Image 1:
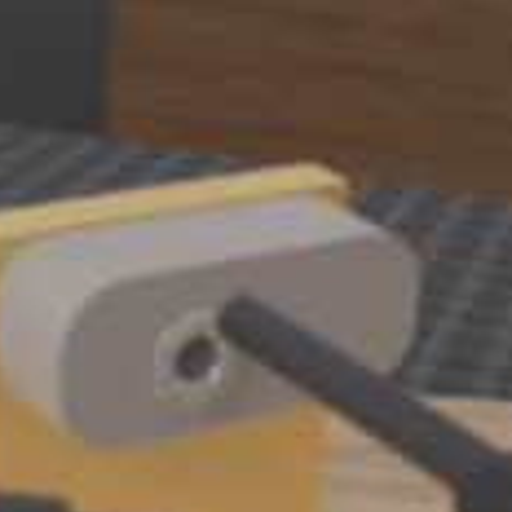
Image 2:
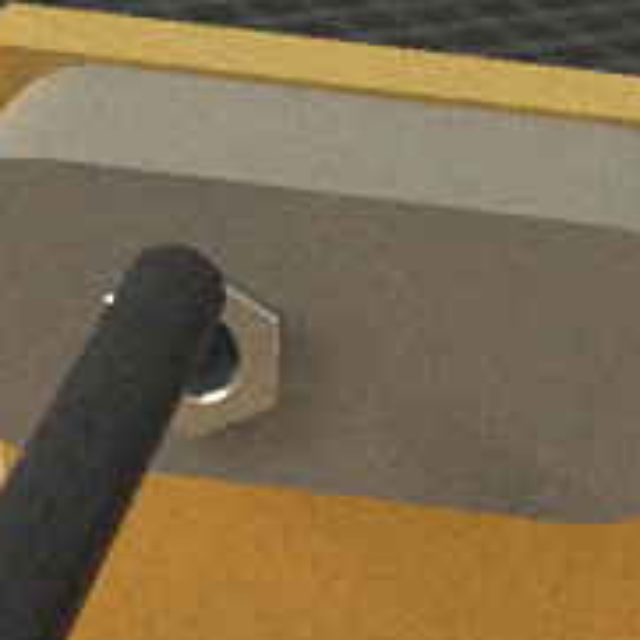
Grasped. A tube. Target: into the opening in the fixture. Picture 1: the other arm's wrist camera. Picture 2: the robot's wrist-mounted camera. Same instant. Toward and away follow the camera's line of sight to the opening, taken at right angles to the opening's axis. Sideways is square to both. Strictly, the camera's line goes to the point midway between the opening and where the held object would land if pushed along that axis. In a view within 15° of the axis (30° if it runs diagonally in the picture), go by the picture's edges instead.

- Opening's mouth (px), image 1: (198, 361)
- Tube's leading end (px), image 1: (238, 318)
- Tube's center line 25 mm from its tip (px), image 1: (326, 374)
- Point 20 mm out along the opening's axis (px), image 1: (264, 405)
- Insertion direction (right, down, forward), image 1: [-0.56, -0.40, 0.72]
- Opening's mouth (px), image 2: (191, 356)
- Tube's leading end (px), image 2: (176, 291)
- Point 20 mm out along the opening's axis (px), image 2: (147, 462)
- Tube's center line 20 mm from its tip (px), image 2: (118, 400)
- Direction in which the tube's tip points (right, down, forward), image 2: [0.12, -0.61, 0.78]
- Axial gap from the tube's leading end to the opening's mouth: 10.4 mm
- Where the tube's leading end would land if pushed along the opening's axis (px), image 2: (199, 241)
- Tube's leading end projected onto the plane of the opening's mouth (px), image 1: (204, 298)
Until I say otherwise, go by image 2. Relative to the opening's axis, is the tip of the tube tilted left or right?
Right
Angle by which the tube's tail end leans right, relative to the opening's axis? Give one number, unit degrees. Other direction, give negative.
-2
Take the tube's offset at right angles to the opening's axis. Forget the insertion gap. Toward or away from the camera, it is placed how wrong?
Too much toward the camera
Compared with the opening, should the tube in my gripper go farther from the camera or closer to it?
It should go farther from the camera.
